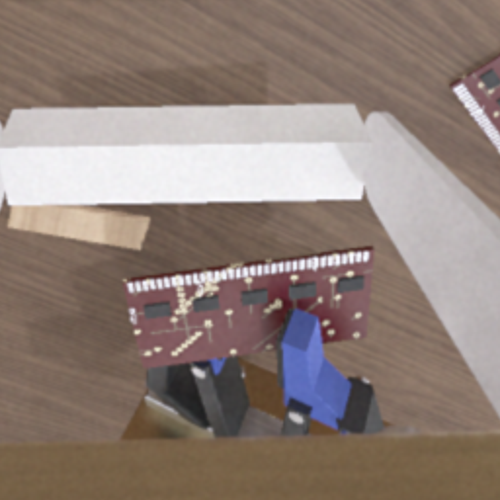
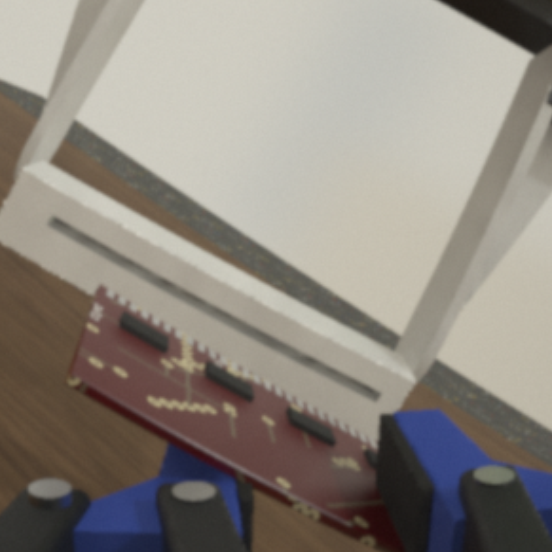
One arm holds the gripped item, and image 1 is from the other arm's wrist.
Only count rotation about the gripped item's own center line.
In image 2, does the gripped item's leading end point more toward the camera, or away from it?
away
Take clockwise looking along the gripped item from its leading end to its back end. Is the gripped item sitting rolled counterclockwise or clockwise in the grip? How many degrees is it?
counterclockwise, 32°
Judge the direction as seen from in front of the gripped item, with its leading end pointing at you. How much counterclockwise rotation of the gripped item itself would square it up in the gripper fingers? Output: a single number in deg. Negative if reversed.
-32
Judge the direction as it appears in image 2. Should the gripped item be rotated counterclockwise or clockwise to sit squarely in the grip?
counterclockwise
